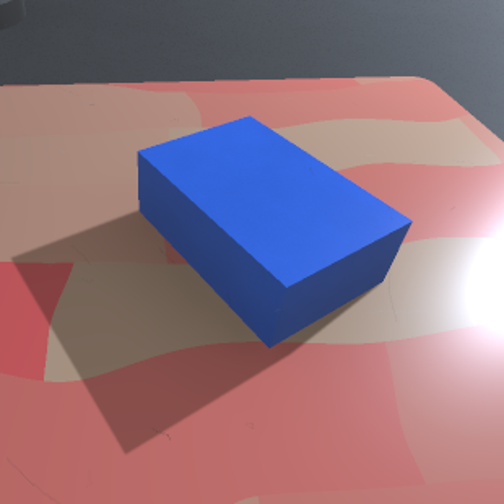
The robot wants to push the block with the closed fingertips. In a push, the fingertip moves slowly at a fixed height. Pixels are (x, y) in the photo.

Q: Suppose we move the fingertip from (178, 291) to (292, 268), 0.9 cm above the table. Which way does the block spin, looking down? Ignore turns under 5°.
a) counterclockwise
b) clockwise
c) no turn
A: a
